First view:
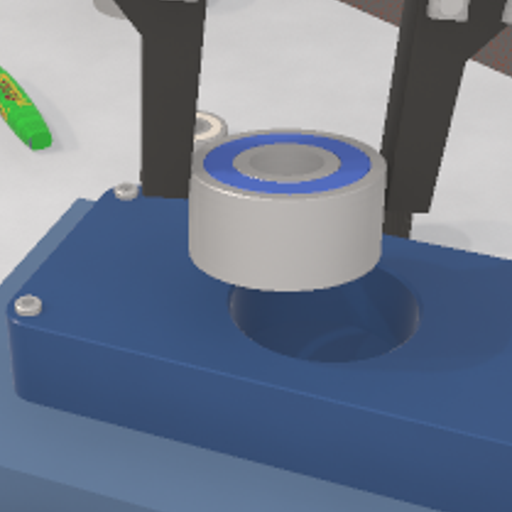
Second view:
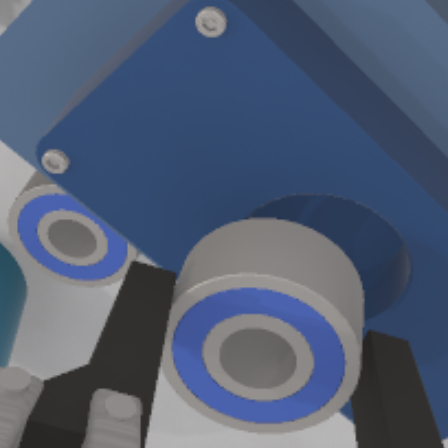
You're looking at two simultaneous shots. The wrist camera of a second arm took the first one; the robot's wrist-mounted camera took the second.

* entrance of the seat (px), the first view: (324, 303)
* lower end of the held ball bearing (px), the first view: (284, 248)
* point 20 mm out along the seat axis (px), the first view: (331, 221)
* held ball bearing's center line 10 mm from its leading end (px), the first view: (285, 202)
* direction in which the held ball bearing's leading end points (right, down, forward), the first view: [0.03, 0.85, 0.52]
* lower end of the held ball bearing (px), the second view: (270, 297)
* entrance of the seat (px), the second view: (320, 266)
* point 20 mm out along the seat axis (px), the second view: (308, 334)
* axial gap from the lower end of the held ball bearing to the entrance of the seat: 13.9 mm
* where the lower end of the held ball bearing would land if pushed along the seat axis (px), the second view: (281, 252)
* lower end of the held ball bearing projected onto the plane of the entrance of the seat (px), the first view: (280, 305)

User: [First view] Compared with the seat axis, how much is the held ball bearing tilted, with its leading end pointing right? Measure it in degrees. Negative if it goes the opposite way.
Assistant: 2

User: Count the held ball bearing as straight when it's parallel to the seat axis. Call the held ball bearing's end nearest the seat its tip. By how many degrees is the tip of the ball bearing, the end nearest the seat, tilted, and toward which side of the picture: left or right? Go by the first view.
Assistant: 2° to the right

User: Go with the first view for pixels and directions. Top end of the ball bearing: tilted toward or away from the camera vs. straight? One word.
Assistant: away

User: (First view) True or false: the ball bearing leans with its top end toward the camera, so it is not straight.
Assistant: False

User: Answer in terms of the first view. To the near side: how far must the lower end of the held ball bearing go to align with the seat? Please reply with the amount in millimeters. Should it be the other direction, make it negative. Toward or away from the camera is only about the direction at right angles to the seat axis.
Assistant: -1.8

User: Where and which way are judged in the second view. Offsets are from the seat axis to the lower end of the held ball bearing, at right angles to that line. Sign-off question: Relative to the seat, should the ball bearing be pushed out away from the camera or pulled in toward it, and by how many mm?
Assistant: Out away from the camera, 1.8 mm

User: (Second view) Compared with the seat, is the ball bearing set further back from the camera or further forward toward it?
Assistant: Further forward
